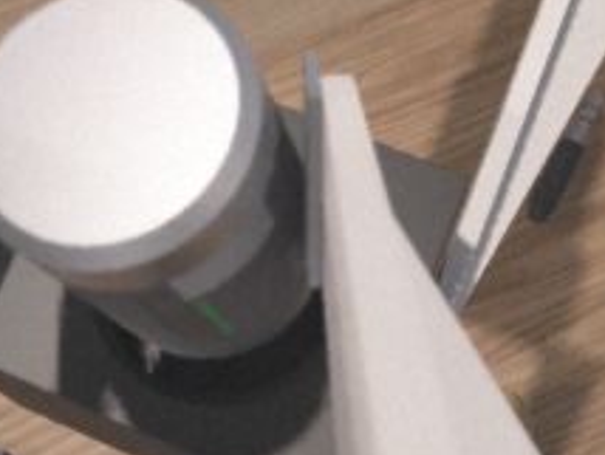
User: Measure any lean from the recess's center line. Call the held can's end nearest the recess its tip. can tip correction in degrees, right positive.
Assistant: -10
